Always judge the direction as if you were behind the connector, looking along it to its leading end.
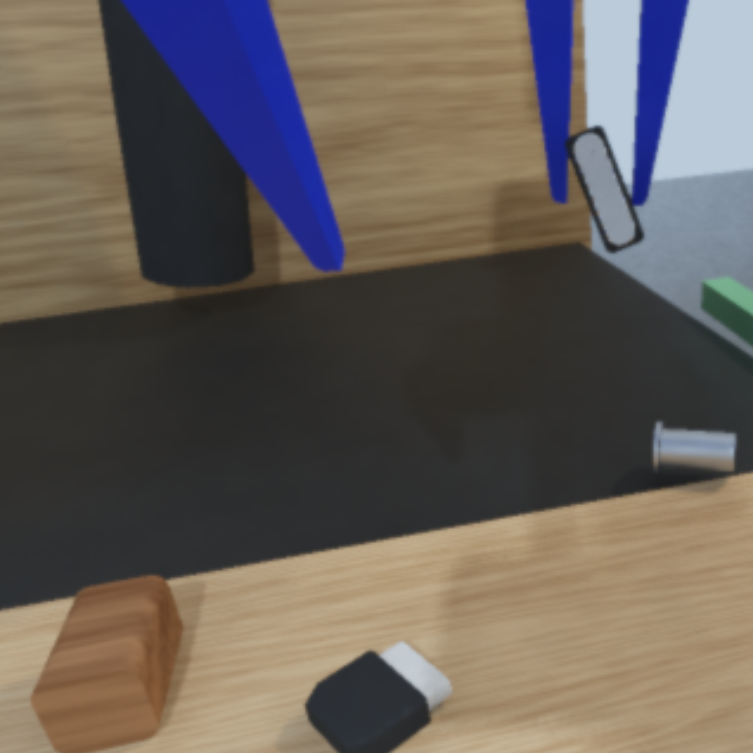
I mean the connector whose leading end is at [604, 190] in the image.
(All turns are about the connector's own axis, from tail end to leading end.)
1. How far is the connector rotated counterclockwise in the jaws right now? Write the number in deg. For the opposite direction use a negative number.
-24

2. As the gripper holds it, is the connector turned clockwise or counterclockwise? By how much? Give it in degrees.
24° clockwise
